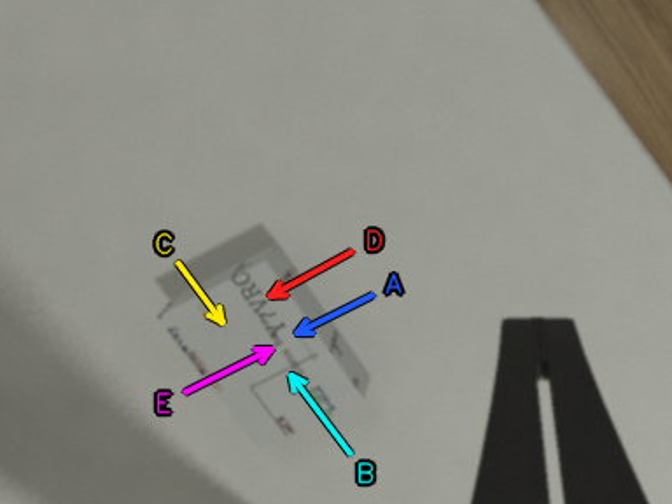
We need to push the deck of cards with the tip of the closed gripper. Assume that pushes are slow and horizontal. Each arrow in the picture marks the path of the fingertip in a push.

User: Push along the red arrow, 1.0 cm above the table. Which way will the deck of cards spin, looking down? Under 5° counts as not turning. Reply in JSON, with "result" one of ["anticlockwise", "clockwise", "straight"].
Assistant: {"result": "anticlockwise"}
